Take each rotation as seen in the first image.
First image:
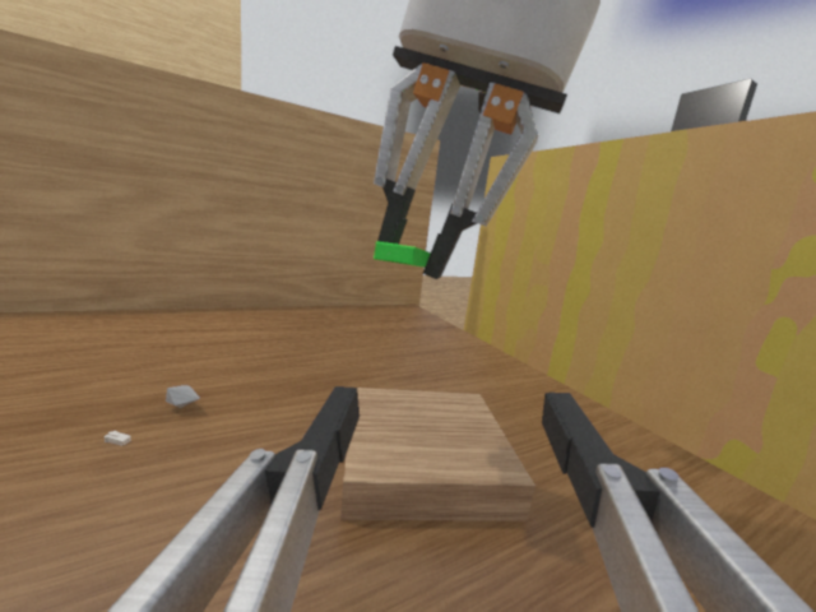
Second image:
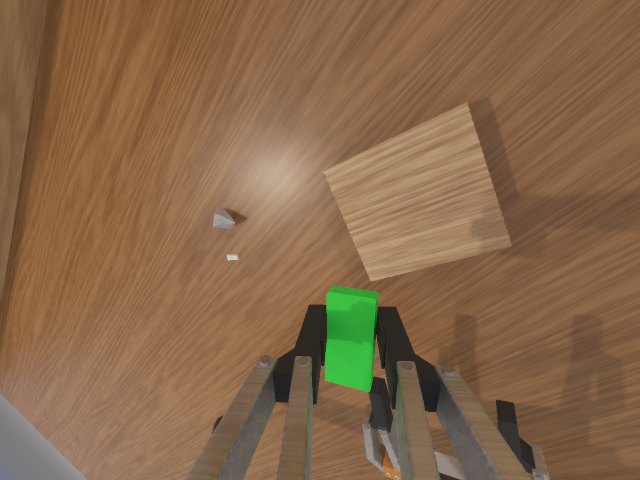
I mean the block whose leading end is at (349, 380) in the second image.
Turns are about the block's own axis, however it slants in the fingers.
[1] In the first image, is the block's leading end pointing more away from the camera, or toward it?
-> Toward
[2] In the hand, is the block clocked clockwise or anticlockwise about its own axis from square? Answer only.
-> Anticlockwise
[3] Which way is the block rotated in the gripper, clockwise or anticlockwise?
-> Anticlockwise
